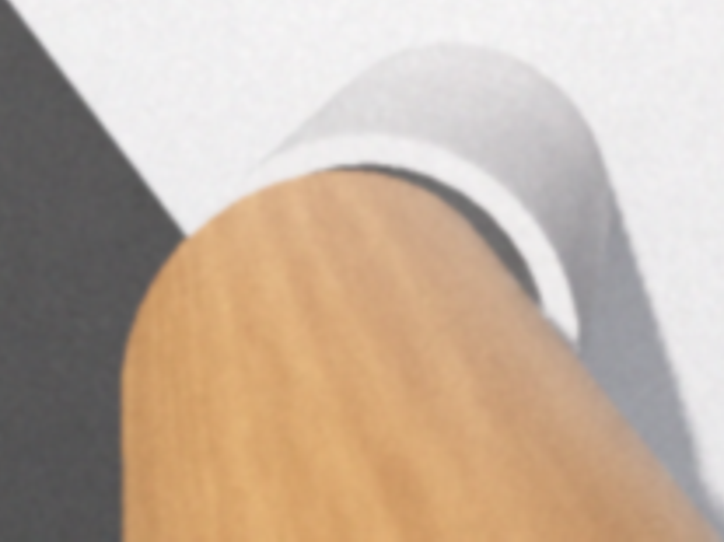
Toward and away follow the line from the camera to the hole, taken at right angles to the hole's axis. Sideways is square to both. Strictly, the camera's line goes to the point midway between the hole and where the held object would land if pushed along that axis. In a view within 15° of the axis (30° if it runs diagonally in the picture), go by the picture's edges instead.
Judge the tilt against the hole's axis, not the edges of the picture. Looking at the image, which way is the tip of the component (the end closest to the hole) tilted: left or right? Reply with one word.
left

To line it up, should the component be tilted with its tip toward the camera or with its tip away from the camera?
Tilt it 12° with its tip toward the camera.

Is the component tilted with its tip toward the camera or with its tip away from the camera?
It's tilted 12° with its tip away from the camera.

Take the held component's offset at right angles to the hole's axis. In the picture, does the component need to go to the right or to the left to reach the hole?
It needs to go to the right.

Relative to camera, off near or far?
Near

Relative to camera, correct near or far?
Far
